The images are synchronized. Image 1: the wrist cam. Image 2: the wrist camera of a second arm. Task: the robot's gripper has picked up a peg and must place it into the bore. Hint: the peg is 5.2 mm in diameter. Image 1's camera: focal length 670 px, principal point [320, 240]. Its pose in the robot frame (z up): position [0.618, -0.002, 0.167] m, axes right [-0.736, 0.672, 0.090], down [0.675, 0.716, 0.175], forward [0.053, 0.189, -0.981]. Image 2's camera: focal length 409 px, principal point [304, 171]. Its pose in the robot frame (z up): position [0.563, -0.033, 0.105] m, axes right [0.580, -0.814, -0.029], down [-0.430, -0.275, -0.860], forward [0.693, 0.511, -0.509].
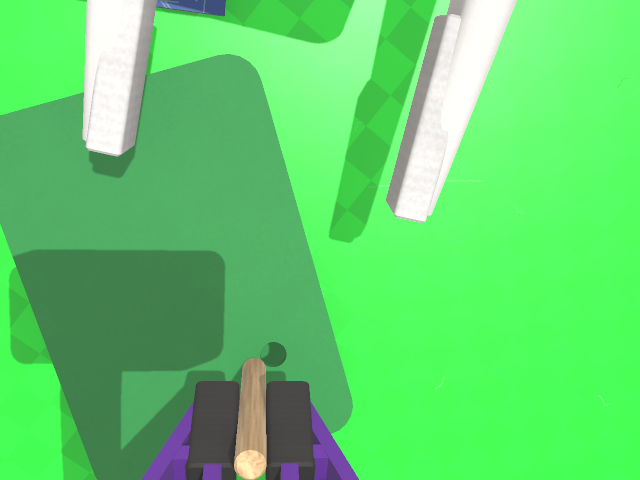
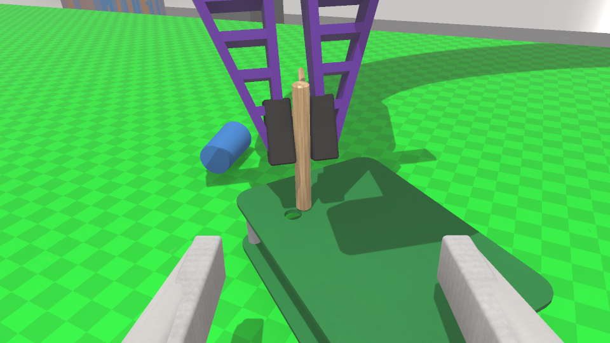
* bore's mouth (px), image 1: [273, 354]
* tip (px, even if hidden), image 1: [254, 368]
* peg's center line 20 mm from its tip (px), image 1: [252, 404]
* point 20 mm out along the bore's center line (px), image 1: [275, 389]
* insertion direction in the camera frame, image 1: [-0.09, -0.17, 0.98]
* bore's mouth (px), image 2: [293, 214]
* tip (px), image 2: [303, 207]
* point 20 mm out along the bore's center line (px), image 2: [290, 163]
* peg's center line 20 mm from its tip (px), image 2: [302, 156]
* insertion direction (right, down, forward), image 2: [0.03, 0.86, 0.51]
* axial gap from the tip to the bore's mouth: 0.2 mm
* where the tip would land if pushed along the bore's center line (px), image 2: [303, 207]
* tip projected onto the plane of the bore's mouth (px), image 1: [254, 367]
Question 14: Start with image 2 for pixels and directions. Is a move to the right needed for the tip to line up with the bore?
no
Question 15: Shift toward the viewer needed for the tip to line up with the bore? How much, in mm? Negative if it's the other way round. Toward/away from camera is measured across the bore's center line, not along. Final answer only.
3.7
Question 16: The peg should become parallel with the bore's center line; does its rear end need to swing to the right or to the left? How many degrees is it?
1 deg left
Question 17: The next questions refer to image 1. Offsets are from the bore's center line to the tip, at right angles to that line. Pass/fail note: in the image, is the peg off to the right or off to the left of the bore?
Off to the left
